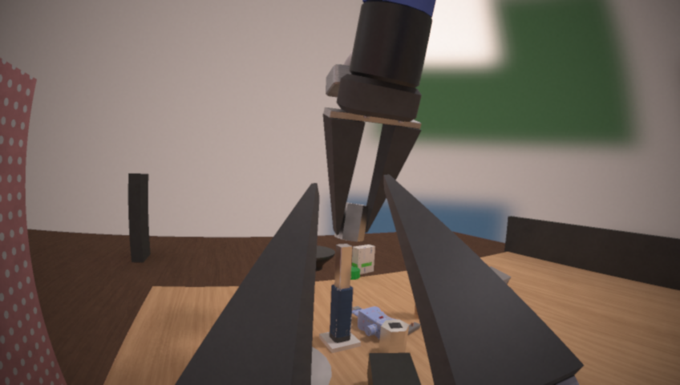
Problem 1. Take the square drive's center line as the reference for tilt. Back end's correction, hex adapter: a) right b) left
b

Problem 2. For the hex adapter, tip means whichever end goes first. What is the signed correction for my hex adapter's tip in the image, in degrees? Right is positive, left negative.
6°

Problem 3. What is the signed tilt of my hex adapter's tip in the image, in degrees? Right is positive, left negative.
-6°

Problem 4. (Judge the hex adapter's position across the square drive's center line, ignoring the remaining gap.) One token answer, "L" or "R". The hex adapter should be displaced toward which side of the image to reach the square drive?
L
